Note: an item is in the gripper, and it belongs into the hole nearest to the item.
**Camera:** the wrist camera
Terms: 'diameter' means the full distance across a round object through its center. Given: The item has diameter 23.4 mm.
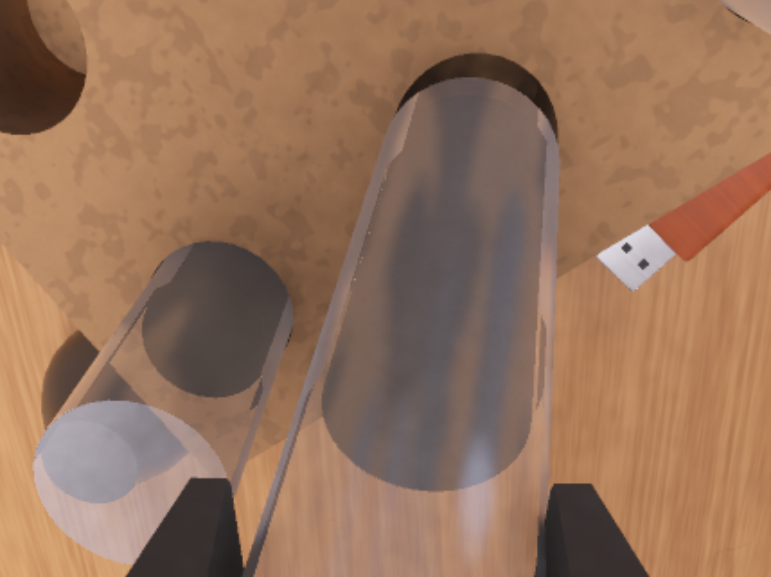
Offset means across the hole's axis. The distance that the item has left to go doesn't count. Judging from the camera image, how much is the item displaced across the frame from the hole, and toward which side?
1 mm toward the left

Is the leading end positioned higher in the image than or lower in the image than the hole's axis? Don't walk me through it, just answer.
Higher

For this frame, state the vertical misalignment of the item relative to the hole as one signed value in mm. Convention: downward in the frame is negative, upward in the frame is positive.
+1 mm

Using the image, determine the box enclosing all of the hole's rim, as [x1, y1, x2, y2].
[390, 53, 557, 224]

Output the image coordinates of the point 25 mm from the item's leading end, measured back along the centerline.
(451, 264)

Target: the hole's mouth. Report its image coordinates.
(473, 142)

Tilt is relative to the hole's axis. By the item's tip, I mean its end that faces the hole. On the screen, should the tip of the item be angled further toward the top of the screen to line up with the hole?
No

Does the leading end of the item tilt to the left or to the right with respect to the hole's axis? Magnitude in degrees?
5 deg right

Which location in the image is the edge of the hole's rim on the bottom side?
(469, 224)

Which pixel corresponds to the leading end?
(469, 164)

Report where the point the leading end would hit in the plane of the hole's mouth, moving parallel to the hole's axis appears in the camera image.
(468, 138)

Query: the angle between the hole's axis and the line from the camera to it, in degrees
14

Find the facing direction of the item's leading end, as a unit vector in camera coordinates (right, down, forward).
[0.15, -0.69, 0.71]

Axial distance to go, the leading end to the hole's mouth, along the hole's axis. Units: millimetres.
Unclear when looking along the axis: probably 2 to 18 mm. A look from the side would help.
